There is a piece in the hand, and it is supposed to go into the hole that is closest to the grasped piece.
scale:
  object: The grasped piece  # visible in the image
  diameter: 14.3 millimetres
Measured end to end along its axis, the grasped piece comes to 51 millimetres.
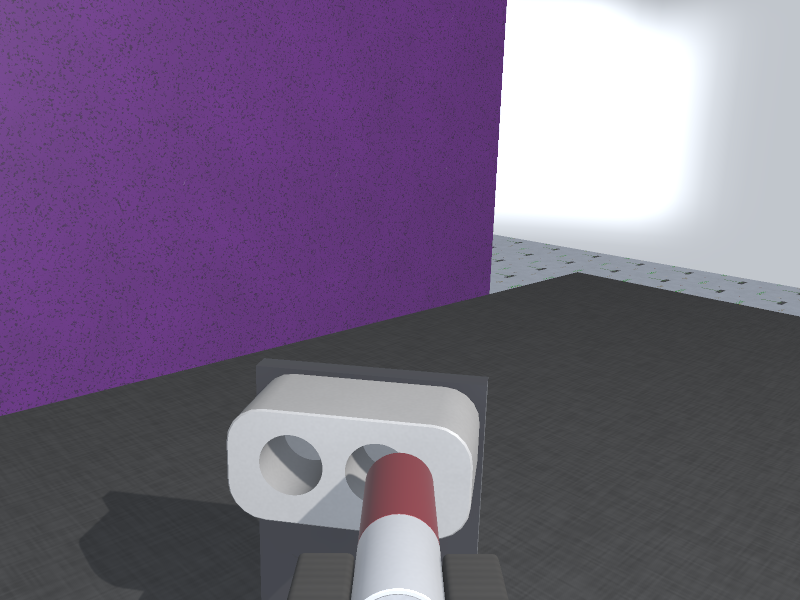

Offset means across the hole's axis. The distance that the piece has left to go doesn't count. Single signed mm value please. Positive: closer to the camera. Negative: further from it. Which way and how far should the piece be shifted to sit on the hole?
-4.2
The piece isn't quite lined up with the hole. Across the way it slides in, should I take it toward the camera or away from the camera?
away
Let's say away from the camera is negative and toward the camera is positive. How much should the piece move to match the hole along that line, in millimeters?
-4.2 mm
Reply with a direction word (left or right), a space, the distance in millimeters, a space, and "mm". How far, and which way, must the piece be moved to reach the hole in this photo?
left 5.1 mm
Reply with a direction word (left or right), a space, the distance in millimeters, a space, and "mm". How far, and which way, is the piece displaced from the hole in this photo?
right 5.1 mm
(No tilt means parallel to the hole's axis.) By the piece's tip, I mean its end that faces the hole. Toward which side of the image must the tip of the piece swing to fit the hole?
Right
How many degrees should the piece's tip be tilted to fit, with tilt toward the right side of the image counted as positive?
8°
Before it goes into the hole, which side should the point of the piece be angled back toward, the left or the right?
It should be angled back toward the right.
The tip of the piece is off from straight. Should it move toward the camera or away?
toward
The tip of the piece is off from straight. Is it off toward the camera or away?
away
